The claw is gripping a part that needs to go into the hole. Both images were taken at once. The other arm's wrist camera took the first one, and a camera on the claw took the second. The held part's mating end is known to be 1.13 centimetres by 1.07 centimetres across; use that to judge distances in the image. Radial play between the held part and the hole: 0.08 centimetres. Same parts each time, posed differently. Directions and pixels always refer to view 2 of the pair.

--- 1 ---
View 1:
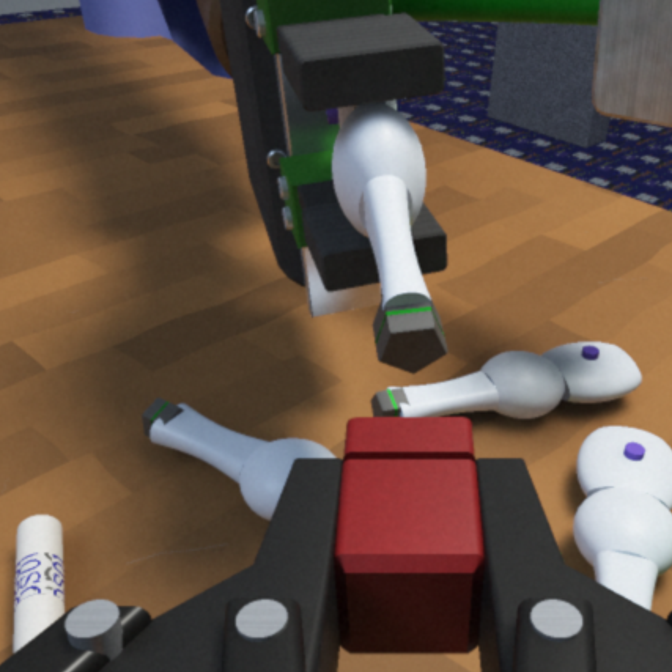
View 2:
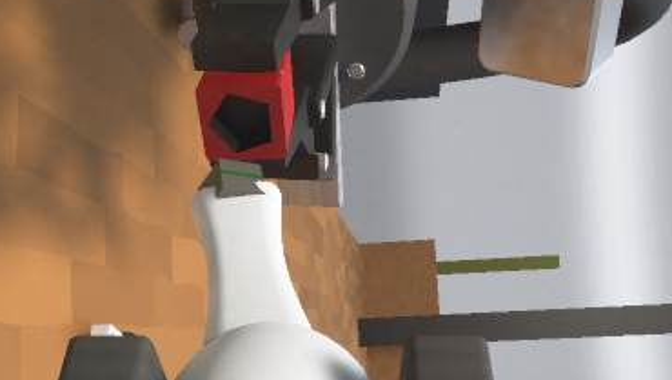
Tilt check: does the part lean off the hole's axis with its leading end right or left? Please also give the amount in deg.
14.5° left
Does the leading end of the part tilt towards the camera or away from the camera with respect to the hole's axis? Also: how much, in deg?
3.0° towards
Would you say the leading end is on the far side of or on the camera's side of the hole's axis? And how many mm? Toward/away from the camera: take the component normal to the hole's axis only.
1 mm to the camera's side
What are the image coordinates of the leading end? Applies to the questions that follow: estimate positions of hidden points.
[232, 183]
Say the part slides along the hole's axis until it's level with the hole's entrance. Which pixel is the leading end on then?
[250, 120]
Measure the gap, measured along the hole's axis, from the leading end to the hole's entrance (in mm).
25

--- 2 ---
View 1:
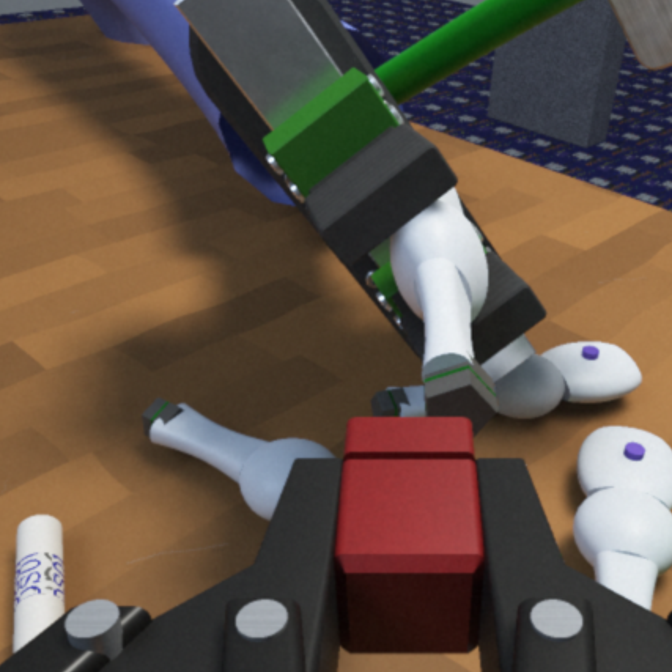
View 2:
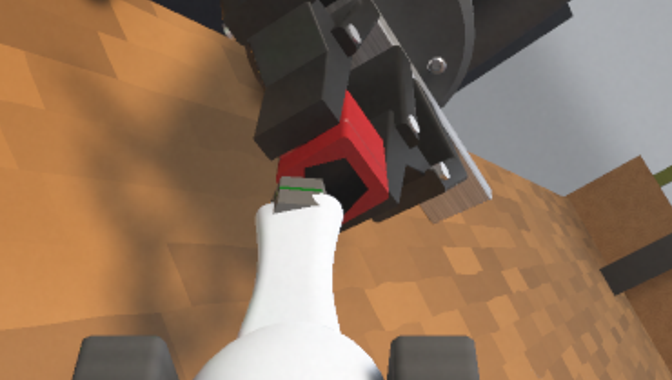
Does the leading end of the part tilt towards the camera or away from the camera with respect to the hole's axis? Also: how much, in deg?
2.1° towards
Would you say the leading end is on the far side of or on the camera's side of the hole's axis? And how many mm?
5 mm to the camera's side
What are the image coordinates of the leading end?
[300, 200]
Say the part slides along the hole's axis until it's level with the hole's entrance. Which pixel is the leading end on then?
[303, 164]
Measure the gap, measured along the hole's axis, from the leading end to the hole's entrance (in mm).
13

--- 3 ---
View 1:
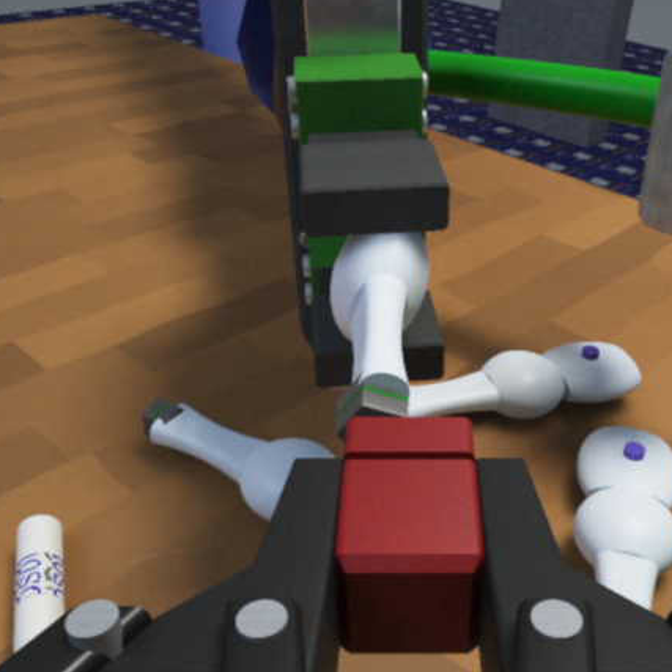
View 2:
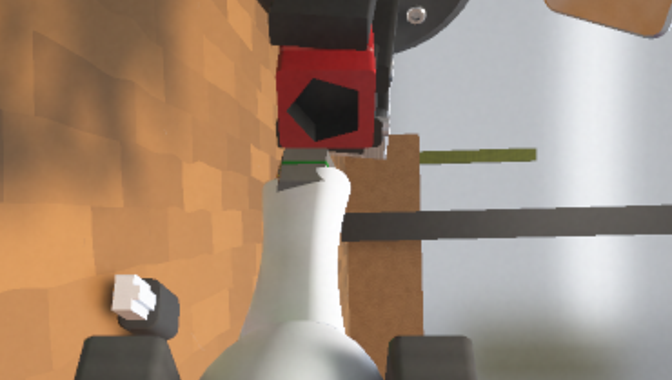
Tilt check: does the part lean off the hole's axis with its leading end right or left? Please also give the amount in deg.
1.7° right
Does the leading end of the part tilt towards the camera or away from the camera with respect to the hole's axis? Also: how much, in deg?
1.1° towards
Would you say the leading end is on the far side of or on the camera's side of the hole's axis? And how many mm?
5 mm to the far side
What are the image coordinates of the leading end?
[307, 169]
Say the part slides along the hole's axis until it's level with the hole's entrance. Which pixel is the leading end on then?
[309, 134]
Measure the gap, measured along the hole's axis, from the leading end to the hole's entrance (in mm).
10

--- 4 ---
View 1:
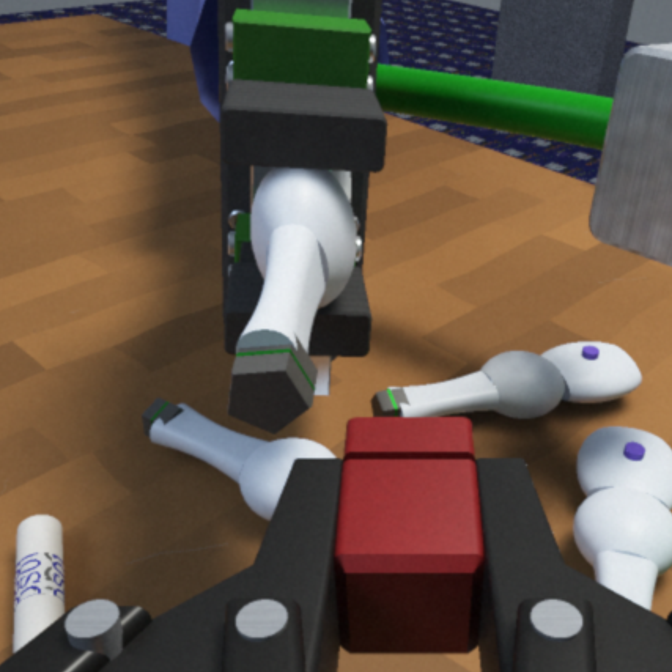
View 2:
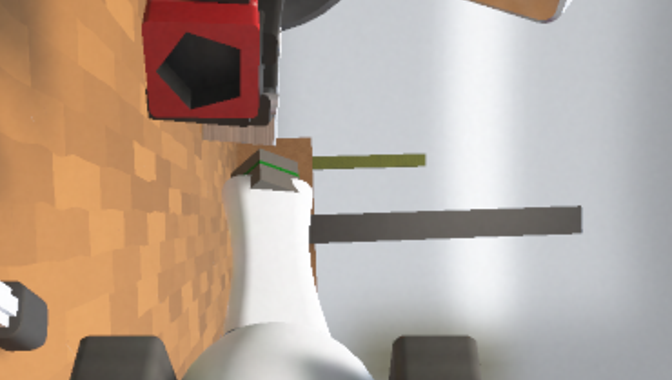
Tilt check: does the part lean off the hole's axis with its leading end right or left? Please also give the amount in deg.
0.4° right
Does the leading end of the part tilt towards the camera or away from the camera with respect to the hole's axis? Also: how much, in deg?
0.0°
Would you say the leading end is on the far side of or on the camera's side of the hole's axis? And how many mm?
18 mm to the far side
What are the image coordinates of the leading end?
[266, 174]
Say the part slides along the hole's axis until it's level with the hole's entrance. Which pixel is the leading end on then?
[265, 169]
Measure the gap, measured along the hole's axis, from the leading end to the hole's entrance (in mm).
1

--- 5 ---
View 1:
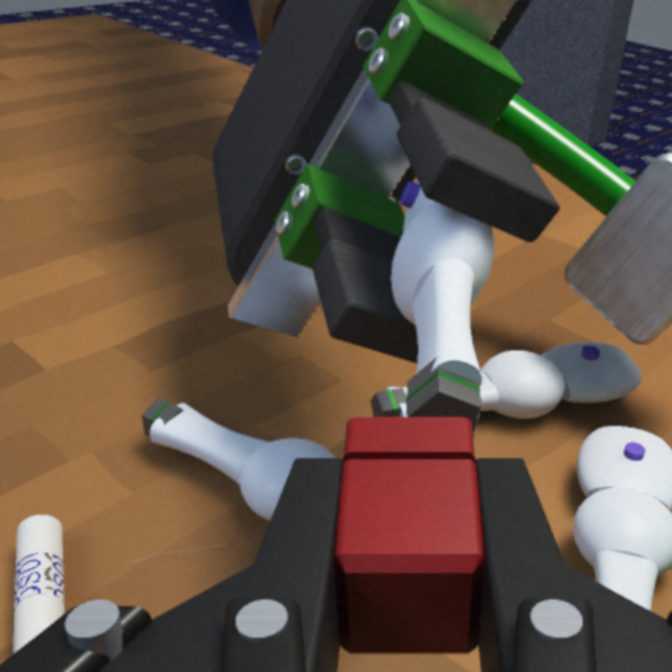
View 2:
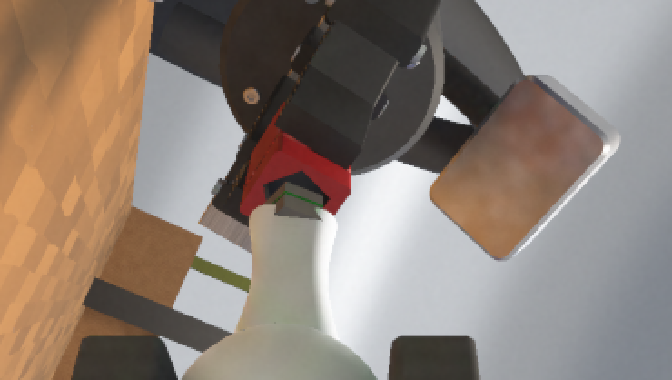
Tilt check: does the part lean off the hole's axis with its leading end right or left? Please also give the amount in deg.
1.1° left
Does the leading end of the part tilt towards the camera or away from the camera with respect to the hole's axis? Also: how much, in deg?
0.8° away
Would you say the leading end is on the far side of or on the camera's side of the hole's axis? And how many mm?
6 mm to the camera's side
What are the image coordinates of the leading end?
[293, 209]
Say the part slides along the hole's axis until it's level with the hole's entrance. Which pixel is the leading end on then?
[297, 174]
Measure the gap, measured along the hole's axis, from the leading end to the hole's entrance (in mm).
13
